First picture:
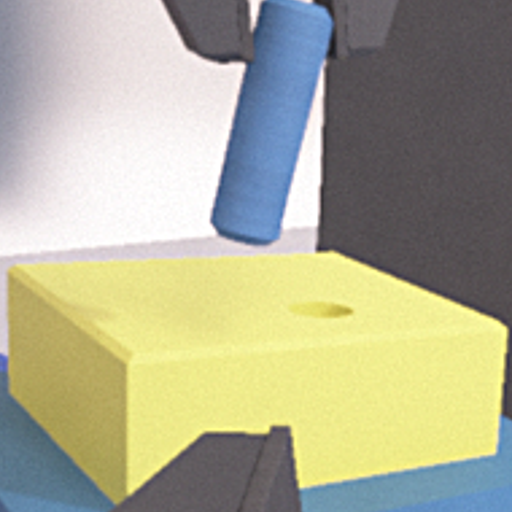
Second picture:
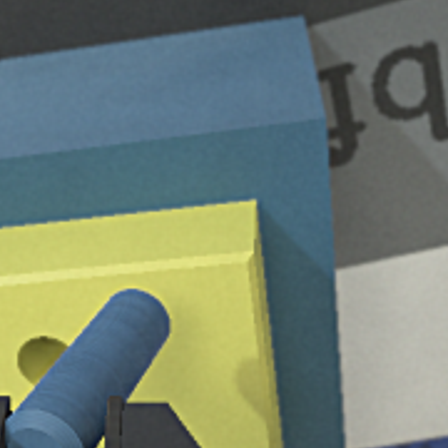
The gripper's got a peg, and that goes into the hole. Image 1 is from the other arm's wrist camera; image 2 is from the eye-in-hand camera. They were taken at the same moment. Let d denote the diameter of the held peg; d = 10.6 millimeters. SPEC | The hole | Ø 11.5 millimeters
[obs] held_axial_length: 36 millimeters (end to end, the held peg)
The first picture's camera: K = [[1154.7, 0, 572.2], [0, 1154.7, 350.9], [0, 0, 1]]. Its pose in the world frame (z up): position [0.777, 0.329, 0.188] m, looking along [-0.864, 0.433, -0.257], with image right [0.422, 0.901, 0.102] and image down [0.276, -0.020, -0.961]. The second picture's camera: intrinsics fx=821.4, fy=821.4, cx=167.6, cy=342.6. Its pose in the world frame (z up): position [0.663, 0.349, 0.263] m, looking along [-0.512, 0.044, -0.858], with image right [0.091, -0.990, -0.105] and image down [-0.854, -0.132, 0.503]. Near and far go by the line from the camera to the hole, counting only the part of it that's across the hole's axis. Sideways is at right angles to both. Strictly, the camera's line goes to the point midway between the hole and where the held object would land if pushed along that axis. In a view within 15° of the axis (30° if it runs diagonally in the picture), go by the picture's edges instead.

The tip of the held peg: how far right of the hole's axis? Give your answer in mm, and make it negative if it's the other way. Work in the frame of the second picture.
11.6
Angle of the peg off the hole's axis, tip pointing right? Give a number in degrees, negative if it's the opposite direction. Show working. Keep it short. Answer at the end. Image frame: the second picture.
Tip at (140, 316)
30 mm back along its center line: (58, 426)
If it were straight, that would be at (107, 434)
The difference has a component of 48.3 px left
At about 8.29 px/mm, that's 48.3 / 8.29 = 5.8 mm
Its rear end leans asin(5.8 / 30) = 11° that way, so its tip points right
Final answer: 11
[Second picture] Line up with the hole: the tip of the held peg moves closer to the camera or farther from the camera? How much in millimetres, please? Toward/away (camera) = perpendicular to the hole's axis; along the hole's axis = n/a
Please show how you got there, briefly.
The second picture: tip at (140, 316), hole at (47, 363)
The first picture: tip at (241, 240), hole at (321, 309)
Let g be the gap along the axis, d the offset away from the second picture's camera, and s the offset to the right in the second picture
s ≈ 11.6 mm
In the second picture it looks -12.1 mm out along the axis: 0.57 g + 0.82 d - 0.06 s = -12.1
In the first picture it looks 9.8 mm out along the axis: 0.97 g + 0.24 d = 9.8
Solving: g = 16.4 mm, d = -25.3 mm
Final answer: farther, 25.3 mm
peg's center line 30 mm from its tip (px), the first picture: (289, 41)
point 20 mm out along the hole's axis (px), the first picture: (326, 196)
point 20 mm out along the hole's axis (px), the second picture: (19, 428)
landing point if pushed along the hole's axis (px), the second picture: (153, 270)
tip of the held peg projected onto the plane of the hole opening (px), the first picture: (238, 344)
